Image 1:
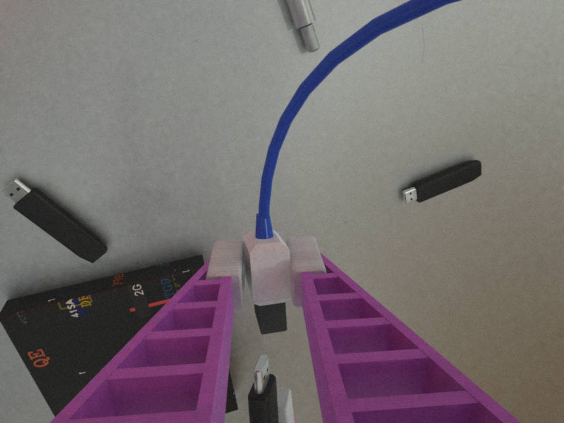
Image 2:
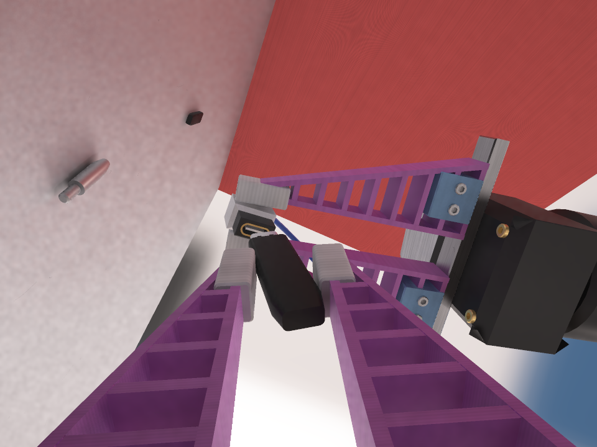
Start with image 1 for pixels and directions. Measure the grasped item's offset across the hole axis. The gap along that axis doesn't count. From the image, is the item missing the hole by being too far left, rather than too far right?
Yes
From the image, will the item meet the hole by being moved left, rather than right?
No
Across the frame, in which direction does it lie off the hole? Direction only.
left
